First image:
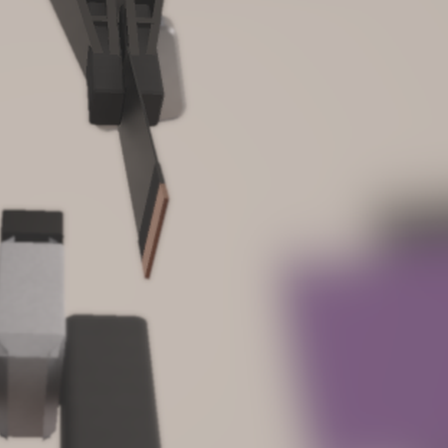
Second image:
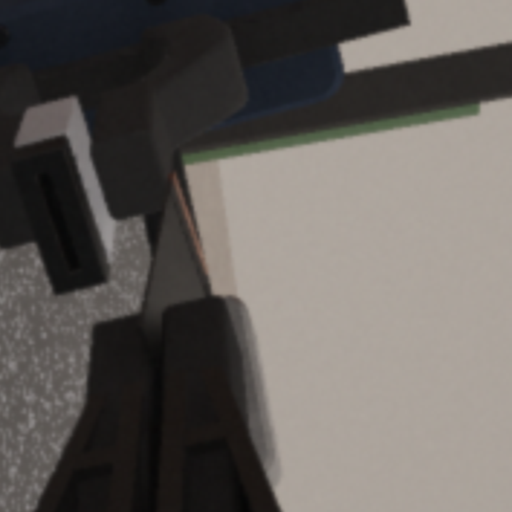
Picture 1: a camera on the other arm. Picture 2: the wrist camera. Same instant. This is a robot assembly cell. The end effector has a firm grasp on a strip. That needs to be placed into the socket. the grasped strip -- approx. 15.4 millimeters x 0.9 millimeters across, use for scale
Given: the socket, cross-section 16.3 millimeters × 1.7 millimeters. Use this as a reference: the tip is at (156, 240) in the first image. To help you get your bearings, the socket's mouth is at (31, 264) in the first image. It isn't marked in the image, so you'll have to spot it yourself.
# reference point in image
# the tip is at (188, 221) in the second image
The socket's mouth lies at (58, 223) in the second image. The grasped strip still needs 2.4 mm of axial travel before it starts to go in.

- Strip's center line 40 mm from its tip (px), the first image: (129, 118)
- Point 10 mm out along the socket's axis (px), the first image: (32, 219)
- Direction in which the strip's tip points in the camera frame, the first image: [0.02, 0.63, -0.77]
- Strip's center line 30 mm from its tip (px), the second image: (178, 296)
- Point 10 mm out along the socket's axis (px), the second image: (52, 254)
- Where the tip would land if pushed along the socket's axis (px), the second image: (188, 214)
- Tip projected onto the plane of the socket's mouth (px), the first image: (158, 252)
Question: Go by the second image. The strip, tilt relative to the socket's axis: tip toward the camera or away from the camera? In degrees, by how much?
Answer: Away, 7°
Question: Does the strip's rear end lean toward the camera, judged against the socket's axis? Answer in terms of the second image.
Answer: Yes
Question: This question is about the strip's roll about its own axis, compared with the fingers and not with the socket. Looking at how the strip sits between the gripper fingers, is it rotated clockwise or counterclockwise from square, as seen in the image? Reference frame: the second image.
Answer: Counterclockwise
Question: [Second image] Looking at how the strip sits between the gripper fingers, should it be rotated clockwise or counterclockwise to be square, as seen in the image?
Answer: Clockwise
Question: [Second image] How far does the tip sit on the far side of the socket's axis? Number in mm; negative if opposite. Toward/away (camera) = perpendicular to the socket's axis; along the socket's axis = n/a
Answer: -4
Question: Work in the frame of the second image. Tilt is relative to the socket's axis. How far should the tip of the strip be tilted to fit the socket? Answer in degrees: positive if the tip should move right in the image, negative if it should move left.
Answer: -4°
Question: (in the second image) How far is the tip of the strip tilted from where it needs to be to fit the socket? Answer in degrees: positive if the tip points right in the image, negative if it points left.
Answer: +4°
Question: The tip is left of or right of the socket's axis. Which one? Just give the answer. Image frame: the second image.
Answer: Right
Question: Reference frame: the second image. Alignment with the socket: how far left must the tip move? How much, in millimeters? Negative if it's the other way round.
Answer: 19
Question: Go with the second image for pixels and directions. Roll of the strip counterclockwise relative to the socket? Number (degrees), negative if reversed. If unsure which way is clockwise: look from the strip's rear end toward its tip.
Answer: 3
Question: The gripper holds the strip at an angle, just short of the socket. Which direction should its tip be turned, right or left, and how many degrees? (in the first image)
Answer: Left, 2 degrees
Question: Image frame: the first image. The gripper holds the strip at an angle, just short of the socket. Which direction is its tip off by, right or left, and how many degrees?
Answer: Right, 2 degrees
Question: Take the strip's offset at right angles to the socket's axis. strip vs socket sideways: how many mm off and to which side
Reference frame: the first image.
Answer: 19 mm, right
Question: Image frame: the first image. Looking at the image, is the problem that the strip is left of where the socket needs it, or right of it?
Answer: It's right of it.
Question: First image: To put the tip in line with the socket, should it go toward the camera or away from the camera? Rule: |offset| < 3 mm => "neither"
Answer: neither
